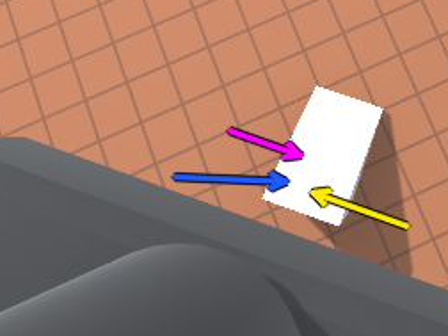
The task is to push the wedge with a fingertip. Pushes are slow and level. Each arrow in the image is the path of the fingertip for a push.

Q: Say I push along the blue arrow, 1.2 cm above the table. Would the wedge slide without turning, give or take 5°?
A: No
